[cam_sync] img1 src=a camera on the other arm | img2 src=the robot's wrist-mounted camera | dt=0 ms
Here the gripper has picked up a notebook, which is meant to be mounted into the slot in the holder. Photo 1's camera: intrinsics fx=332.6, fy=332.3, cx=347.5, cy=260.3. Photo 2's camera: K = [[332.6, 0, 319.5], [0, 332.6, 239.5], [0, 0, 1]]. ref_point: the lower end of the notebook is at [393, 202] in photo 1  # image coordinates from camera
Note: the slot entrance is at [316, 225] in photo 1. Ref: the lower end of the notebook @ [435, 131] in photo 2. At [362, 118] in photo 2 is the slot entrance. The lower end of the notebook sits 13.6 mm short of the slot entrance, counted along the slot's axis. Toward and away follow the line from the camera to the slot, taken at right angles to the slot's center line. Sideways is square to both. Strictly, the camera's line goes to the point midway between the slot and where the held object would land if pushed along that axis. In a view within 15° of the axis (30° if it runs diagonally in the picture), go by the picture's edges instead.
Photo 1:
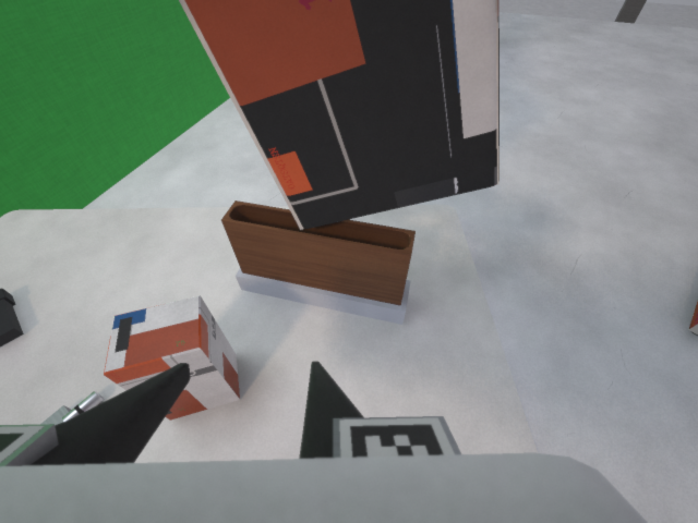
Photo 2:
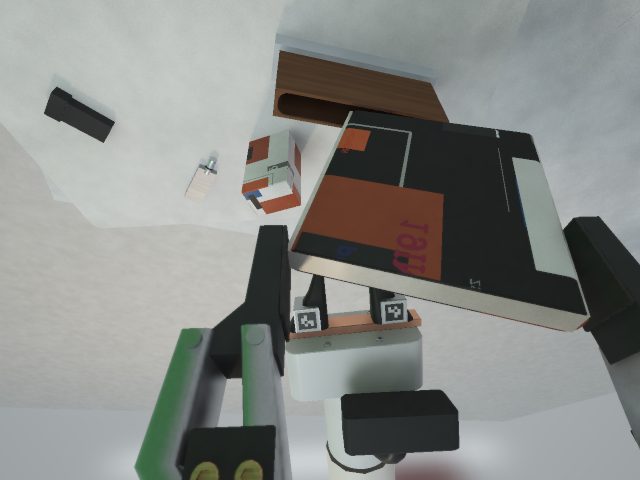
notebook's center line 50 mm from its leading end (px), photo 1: [361, 84]
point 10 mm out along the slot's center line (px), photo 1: [314, 209]
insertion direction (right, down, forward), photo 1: [0.01, 0.65, 0.76]
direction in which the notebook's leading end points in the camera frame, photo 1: [0.30, 0.69, 0.66]
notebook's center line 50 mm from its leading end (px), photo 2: [431, 192]
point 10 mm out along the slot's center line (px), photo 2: [364, 129]
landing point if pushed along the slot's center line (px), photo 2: [429, 115]
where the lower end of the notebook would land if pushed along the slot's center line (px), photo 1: [390, 225]

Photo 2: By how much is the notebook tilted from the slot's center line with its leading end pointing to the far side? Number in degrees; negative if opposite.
12

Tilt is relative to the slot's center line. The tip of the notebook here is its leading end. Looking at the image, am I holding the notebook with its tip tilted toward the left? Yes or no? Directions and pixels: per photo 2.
No

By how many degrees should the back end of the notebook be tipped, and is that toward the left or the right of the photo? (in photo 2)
14°, toward the right.

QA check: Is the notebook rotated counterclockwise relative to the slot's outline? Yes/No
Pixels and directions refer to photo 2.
Yes

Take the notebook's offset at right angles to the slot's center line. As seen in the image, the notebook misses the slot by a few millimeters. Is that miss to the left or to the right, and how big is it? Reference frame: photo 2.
To the right, 32 mm

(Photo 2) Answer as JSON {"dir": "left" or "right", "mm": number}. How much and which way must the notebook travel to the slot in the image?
{"dir": "left", "mm": 32}

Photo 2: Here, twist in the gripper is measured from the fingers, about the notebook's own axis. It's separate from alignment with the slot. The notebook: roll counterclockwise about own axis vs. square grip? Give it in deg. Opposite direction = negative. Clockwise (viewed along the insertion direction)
-1

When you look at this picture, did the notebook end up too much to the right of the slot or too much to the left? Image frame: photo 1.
right

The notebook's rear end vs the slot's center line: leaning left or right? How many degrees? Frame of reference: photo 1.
left, 17 degrees

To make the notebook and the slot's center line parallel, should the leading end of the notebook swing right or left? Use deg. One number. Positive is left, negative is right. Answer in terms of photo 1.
17
